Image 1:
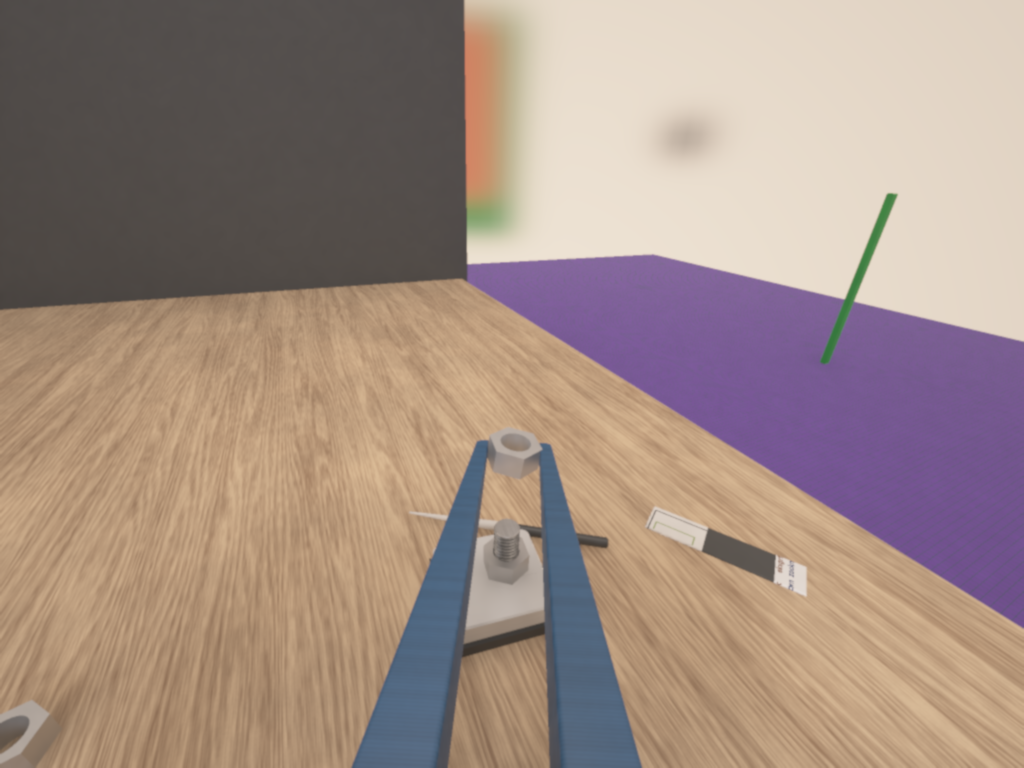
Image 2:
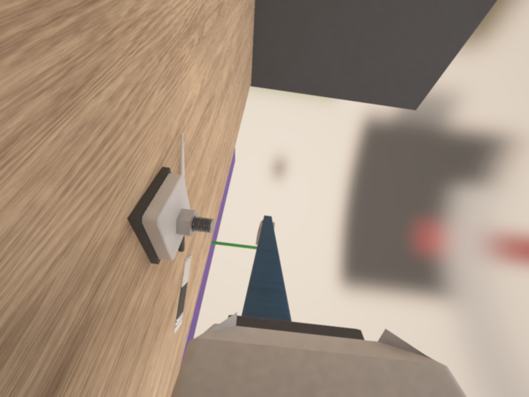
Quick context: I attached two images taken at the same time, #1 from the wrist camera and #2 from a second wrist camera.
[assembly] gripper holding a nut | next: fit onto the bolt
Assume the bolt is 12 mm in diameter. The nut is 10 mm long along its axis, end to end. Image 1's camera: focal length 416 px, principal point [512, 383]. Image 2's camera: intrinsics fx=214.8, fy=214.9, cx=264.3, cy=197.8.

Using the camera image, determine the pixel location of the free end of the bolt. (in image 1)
[507, 527]

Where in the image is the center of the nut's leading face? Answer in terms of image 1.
[511, 462]

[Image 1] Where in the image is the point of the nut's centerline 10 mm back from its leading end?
[515, 442]

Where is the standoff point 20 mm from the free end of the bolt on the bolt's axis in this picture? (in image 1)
[508, 493]

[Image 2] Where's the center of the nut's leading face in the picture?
[258, 232]

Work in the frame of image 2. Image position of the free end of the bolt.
[212, 225]

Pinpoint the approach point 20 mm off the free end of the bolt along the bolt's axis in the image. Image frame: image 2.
[238, 229]

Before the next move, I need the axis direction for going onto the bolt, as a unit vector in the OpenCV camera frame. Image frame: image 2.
[-0.99, -0.13, -0.03]

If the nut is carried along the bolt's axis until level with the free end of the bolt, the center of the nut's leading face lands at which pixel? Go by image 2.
[212, 226]

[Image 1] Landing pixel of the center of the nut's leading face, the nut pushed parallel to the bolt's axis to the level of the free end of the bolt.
[508, 527]

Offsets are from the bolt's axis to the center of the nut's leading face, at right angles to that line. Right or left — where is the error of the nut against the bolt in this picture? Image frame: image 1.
Right

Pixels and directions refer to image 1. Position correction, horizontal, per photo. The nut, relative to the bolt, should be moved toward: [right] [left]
Left

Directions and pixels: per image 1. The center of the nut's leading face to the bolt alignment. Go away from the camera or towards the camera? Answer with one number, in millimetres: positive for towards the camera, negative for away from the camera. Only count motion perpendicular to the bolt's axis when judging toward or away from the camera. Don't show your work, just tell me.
+0.2

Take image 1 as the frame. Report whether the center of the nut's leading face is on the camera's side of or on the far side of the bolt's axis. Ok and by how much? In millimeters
far side, 0.2 mm

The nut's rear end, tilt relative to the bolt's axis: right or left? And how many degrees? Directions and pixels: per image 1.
right, 7.3°

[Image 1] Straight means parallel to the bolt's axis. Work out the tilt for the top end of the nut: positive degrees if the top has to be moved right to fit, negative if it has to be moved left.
-7.3°

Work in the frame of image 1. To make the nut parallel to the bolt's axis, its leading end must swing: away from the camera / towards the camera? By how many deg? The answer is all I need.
away, 0.3°

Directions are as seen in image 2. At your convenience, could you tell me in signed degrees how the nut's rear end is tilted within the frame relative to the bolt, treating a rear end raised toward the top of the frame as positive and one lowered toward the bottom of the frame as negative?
-5.7°

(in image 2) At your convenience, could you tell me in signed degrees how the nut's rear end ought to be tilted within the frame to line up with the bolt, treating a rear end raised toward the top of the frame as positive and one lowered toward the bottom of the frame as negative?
+5.7°
